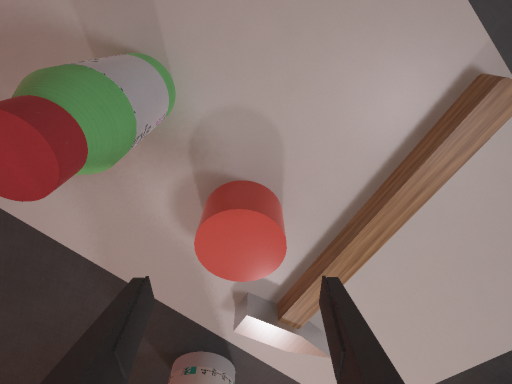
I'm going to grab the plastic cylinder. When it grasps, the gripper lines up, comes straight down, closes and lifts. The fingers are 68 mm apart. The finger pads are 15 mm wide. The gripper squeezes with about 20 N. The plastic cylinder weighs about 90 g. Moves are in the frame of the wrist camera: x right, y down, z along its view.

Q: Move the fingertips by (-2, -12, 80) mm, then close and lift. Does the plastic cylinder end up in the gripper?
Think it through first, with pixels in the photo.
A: Open fingertips: (190, 232) and (291, 231)
Their height above the table: 21 mm
Way in: clear.
The fingers overlap it by 16 mm from their tips.
Width at the pads: 57 mm
Once gripped, the pads press on it head-on.
Weight: about 90 g
Center of mass: (242, 230), 1 mm horizontally from the middle of where it's gripped
The pads can hold that.
Answer: Yes
